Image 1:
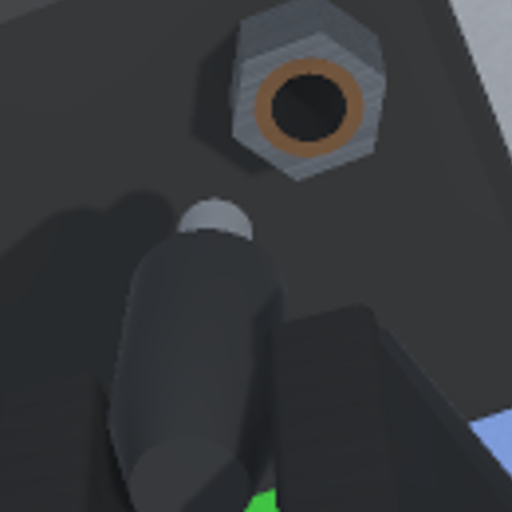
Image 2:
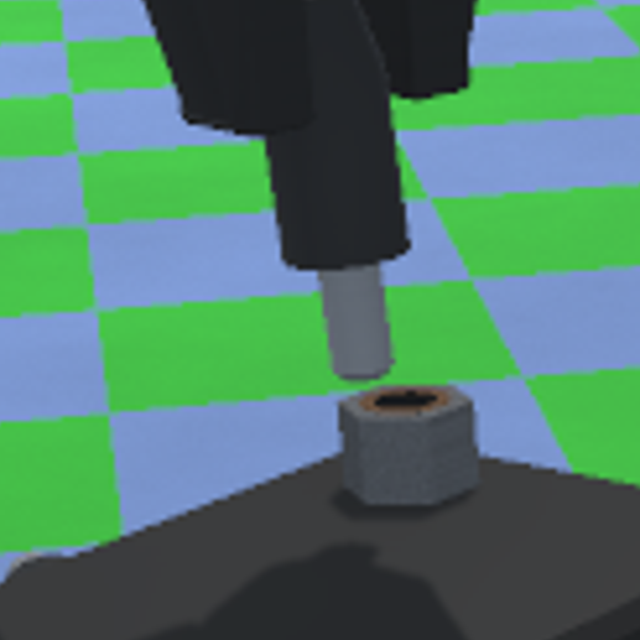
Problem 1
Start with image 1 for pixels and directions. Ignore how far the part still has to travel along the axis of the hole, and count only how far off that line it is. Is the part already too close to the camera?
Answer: No
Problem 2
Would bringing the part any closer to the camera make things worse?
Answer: No
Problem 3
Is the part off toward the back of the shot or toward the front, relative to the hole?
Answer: Toward the back
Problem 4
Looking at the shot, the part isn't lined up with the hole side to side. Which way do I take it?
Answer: Right
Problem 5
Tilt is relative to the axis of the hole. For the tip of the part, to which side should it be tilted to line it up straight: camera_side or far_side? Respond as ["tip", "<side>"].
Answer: ["tip", "camera_side"]
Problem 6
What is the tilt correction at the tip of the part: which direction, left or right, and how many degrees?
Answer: Left, 3°
